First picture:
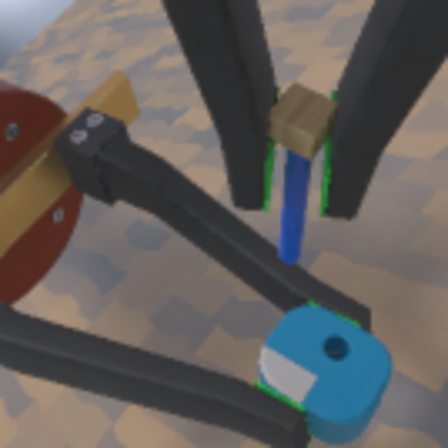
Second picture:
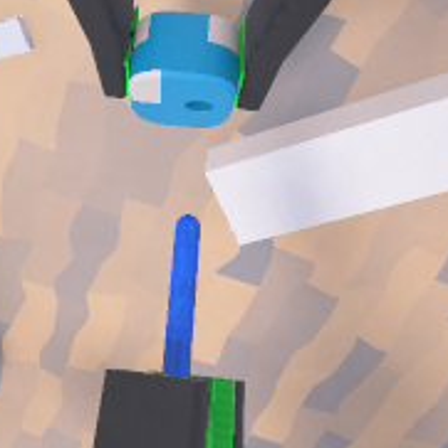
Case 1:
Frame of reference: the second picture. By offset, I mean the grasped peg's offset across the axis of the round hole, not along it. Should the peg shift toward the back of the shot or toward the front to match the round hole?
Toward the back

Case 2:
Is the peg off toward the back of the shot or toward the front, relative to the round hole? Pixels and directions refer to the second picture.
Toward the front

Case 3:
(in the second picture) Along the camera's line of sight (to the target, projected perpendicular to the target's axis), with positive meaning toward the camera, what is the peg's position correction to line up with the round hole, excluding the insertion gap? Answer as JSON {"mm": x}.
{"mm": -15}
